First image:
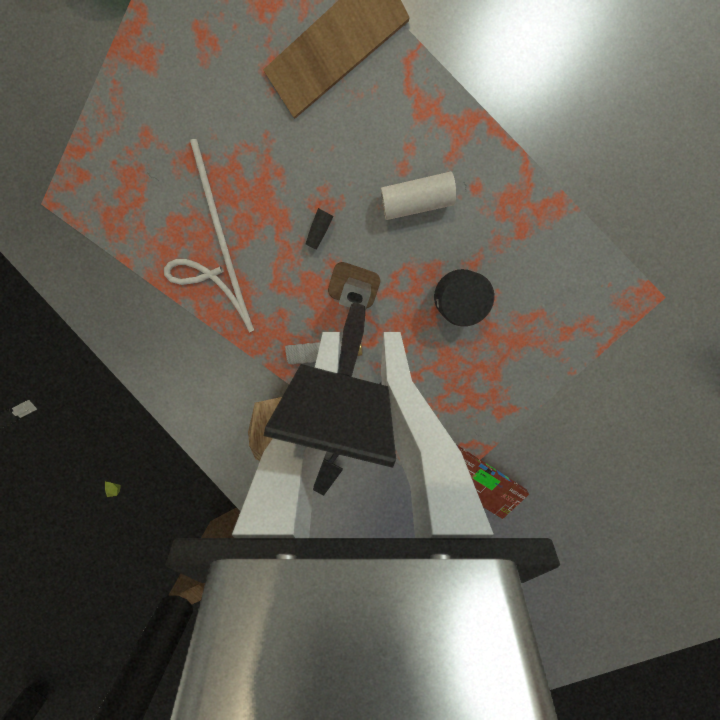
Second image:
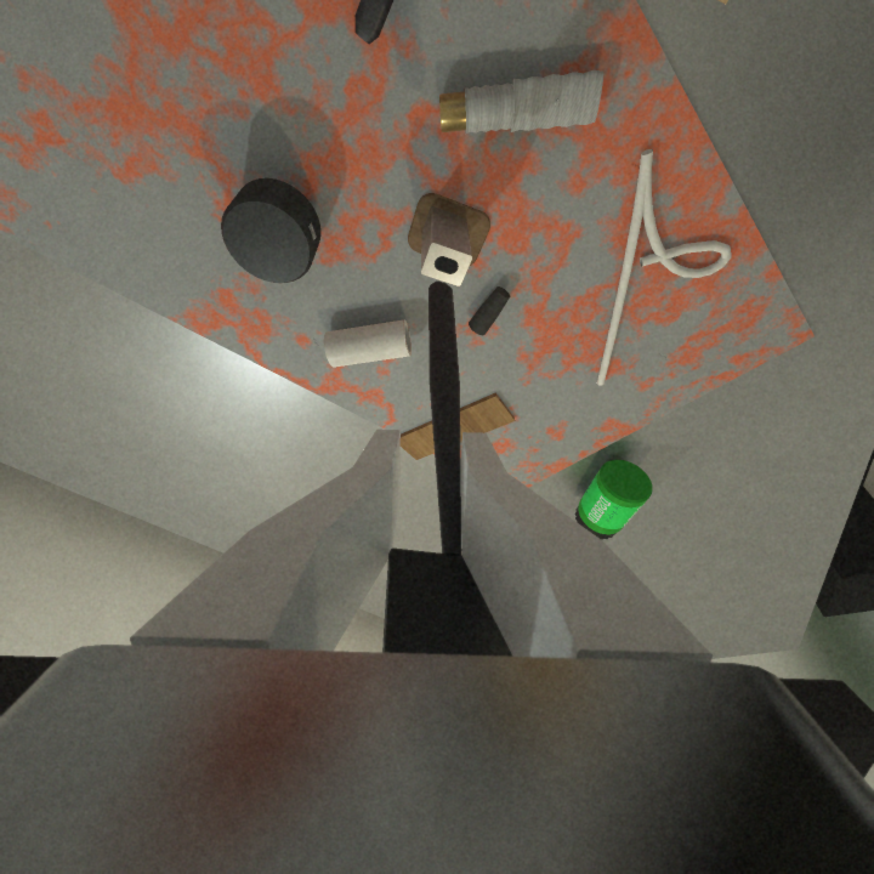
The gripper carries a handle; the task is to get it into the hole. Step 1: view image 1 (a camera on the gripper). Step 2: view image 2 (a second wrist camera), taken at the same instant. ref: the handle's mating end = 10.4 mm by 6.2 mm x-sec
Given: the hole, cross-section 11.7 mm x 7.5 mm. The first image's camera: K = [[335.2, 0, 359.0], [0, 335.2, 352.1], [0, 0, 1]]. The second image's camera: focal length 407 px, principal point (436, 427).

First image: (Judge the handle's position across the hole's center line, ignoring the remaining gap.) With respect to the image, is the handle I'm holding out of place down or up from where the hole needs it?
down

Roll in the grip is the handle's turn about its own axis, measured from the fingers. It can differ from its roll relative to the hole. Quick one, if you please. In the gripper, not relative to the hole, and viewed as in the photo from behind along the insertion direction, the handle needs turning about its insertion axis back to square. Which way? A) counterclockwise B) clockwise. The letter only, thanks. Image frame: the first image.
A

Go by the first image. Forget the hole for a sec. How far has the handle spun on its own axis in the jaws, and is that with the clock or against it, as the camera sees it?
15 degrees with the clock

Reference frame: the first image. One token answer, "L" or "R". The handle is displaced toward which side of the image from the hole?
R

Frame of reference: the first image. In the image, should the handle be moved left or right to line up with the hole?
Left

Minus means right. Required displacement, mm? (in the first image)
3.4 mm
